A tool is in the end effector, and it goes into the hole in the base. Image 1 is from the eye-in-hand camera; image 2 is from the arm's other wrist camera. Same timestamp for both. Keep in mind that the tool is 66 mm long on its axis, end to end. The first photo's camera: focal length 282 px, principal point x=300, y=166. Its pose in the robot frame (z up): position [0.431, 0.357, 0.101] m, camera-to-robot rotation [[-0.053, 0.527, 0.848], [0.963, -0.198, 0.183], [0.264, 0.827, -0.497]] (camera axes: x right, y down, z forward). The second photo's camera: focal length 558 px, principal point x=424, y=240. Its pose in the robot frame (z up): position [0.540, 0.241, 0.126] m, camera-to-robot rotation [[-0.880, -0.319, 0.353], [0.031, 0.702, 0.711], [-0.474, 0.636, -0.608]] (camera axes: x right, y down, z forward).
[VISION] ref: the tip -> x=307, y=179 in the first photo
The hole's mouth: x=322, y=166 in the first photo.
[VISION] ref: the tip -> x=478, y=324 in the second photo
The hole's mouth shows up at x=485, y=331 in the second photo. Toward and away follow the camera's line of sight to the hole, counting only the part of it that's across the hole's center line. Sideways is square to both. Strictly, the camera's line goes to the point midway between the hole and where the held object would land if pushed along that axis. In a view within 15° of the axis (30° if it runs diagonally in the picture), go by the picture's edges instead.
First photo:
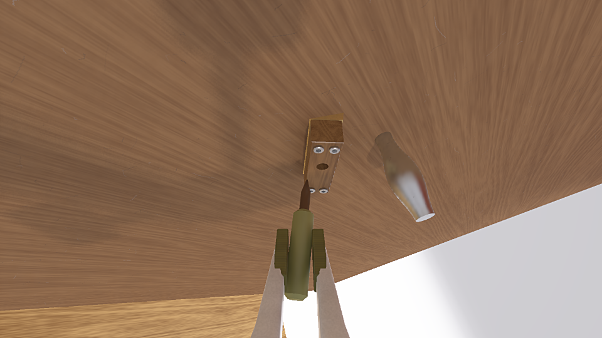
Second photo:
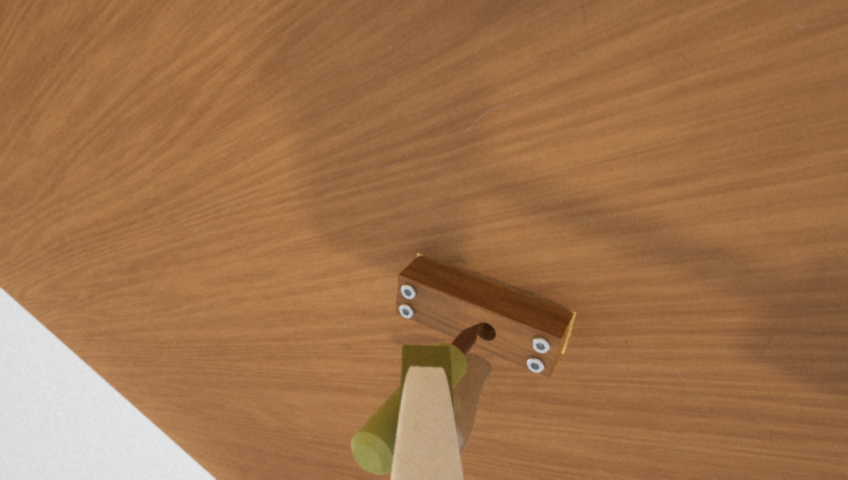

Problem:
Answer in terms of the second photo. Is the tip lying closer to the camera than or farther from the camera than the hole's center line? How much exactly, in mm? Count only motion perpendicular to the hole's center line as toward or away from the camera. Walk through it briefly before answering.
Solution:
The second photo: tip at x=478, y=324, hole at x=485, y=331
The first photo: tip at x=307, y=179, hole at x=322, y=166
Let g be the gap along the axis, d the offset away from the second photo's camera, and s the offset to the right in the second photo
s ≈ -3.3 mm
In the second photo it looks -0.4 mm out along the axis: 0.67 g + 0.74 d + 0.01 s = -0.4
In the first photo it looks -9.6 mm across the axis (right is positive): 0.9 d + 0.44 s = -9.6
Solving: g = 9.5 mm, d = -9.1 mm
Answer: closer, 9.1 mm
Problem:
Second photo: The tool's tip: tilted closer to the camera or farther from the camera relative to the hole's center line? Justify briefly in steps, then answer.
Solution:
Tip at x=478, y=324
50 mm back along its center line: x=402, y=416
If it were straight, that would be at x=402, y=431
The difference has a component of 10.8 px closer to the camera
At about 2.39 px/mm, that's 10.8 / 2.39 = 4.5 mm
Its tail end leans asin(4.5 / 50) = 5° that way, so its tip points farther from the camera
Answer: farther
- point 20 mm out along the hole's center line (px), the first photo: x=323, y=195
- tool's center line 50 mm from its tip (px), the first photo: x=298, y=265
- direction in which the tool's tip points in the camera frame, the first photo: [0.10, -0.85, 0.52]
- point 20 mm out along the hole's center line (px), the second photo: x=462, y=366
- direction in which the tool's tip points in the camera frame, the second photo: [0.46, -0.34, 0.82]
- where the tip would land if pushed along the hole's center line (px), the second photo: x=489, y=309
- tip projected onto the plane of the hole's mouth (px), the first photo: x=306, y=166
